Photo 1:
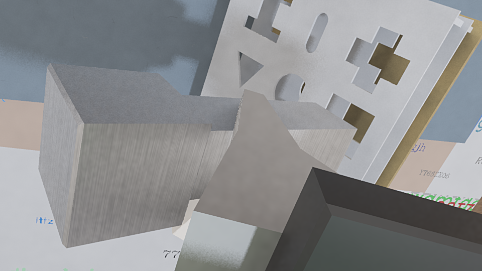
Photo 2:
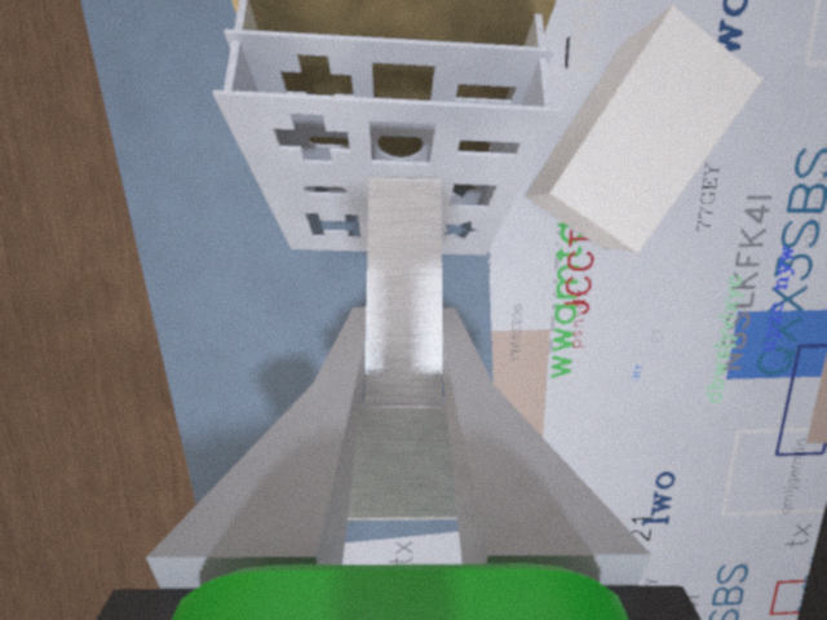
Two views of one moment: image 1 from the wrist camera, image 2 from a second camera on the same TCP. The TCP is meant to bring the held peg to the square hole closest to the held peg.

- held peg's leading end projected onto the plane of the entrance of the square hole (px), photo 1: (349, 134)
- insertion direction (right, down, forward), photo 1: [0.67, -0.10, 0.74]
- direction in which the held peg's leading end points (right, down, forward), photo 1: [0.78, -0.02, 0.63]
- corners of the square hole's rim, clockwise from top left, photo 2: (368, 120), (436, 123), (429, 165), (371, 163)
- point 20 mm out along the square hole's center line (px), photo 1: (323, 129)
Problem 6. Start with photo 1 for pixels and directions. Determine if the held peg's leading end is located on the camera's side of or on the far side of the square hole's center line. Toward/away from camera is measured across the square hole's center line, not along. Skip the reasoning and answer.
camera's side
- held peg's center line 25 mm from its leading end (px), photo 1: (290, 141)
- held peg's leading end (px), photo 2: (405, 190)
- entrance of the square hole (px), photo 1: (341, 125)
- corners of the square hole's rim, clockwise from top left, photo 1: (332, 92), (375, 116), (351, 159), (312, 134)
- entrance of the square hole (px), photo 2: (401, 144)
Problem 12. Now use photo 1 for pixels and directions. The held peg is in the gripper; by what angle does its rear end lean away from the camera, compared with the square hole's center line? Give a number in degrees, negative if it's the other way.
8
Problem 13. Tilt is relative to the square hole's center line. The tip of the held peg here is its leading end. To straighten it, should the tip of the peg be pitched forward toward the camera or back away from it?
The tip should be pitched back away from the camera.
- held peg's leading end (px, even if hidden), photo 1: (325, 139)
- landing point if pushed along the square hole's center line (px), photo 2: (406, 135)
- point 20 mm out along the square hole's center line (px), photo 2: (400, 183)
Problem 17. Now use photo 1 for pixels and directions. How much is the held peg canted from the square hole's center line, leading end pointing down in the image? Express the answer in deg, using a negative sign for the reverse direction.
6
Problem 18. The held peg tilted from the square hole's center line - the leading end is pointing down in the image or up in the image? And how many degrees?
6 degrees down
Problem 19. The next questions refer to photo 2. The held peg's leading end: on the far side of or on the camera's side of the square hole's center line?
camera's side
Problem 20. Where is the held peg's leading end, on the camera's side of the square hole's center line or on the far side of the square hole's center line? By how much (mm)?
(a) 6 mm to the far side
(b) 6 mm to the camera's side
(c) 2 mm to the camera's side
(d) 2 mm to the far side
b
